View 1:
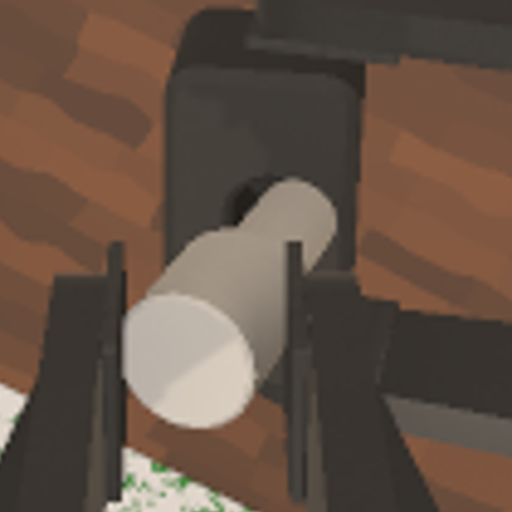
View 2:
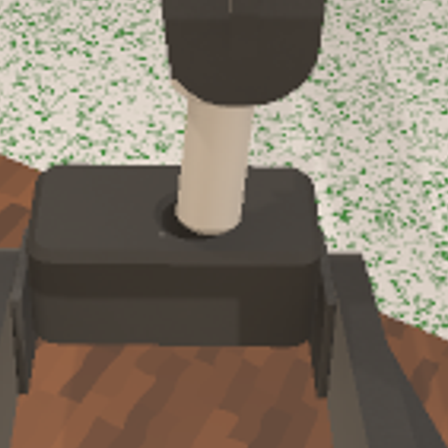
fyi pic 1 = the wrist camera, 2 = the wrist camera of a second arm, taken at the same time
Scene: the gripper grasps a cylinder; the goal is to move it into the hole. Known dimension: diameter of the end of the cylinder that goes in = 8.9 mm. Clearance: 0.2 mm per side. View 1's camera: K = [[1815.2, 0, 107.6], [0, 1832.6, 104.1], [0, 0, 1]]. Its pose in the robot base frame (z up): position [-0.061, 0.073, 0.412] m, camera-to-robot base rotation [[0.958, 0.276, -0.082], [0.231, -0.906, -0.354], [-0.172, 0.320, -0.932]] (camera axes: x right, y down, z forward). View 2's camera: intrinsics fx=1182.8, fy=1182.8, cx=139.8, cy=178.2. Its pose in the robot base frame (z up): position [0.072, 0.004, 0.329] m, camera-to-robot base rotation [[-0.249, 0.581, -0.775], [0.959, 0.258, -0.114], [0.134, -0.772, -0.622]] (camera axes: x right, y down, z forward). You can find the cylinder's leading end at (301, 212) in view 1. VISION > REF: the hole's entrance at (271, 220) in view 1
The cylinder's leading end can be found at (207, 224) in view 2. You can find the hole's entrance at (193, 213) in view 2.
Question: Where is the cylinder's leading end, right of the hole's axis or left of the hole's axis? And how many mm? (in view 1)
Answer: Right, 3 mm
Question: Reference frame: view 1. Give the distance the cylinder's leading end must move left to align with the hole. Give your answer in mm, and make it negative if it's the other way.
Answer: 3
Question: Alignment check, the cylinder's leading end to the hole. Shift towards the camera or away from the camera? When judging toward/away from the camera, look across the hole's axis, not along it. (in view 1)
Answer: Away
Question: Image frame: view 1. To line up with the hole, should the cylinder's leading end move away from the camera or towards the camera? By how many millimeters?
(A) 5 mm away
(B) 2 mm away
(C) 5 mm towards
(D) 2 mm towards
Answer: B
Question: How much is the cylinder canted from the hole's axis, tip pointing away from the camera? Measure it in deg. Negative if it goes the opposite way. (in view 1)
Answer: 3
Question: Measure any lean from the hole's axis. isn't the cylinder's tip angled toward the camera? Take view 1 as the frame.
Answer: no
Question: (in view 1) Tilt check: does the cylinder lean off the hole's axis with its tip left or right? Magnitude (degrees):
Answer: Right, 14°
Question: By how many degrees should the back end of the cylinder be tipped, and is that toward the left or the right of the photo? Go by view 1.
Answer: 14°, toward the right.
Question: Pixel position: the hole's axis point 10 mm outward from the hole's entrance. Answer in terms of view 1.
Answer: (262, 267)
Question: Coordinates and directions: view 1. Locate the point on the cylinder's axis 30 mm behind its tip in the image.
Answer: (205, 336)
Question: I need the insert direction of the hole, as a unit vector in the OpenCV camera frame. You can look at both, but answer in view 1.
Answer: [0.17, -0.45, 0.87]
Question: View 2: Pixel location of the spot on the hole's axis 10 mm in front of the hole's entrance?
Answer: (195, 157)
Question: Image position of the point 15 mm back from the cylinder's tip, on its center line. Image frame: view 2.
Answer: (218, 124)
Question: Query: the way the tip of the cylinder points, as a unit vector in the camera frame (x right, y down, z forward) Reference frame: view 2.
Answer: [-0.08, 0.90, 0.42]
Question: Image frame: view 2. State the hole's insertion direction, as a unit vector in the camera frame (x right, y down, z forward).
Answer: [0.01, 0.78, 0.62]
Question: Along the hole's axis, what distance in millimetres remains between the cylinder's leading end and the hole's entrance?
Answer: 1 mm
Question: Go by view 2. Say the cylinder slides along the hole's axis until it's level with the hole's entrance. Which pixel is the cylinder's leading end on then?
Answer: (207, 229)
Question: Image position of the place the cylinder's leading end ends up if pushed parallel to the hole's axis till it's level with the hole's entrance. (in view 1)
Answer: (302, 208)
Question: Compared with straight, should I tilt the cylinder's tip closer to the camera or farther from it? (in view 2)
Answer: Farther from the camera.
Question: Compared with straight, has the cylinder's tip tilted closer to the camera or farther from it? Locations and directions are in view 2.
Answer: Closer to the camera.
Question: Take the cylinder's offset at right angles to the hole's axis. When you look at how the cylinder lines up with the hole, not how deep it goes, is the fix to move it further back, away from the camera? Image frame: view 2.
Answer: Yes
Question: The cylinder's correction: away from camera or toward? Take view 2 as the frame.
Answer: Away from the camera.
